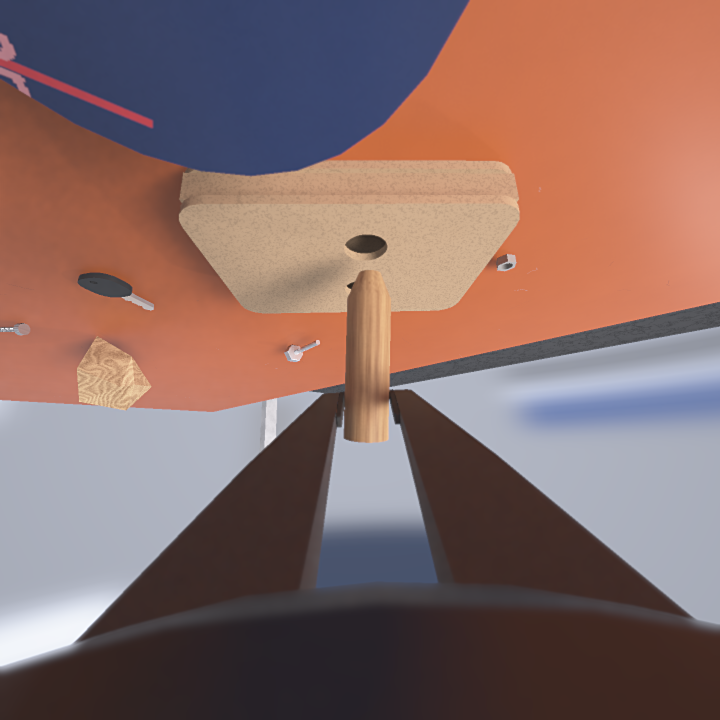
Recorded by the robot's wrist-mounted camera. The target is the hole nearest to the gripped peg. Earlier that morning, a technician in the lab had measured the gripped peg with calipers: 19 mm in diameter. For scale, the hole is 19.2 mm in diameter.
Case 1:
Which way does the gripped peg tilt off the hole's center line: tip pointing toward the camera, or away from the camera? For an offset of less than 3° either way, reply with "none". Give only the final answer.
toward

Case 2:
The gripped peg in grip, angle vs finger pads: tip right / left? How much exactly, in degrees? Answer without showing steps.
4° right

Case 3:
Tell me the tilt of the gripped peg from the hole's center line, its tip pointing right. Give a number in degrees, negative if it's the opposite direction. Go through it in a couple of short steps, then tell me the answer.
Tip at (369, 273)
50 mm back along its center line: (367, 388)
If it were straight, that would be at (375, 387)
The difference has a component of 8.3 px left
At about 2.44 px/mm, that's 8.3 / 2.44 = 3.4 mm
Its back end leans asin(3.4 / 50) = 4° that way, so its tip points right
Answer: 4
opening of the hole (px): (365, 248)
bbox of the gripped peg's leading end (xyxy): [358, 269, 380, 276]
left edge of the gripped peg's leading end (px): (358, 273)
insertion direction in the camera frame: [-0.03, -0.96, 0.27]
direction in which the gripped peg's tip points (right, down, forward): [0.02, -1.00, 0.05]
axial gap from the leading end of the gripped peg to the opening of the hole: 12.2 mm
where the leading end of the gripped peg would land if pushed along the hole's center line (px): (368, 249)
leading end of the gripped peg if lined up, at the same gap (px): (366, 272)
